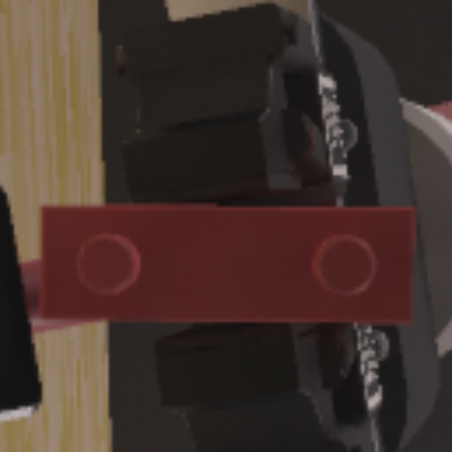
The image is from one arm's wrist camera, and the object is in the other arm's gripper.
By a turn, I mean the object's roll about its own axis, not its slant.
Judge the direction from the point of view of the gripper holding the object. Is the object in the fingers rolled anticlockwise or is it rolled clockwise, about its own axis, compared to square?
Anticlockwise
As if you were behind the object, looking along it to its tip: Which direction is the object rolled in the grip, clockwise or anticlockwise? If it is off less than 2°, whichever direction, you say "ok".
Anticlockwise
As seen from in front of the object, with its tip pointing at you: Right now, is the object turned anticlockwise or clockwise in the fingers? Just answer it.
Clockwise
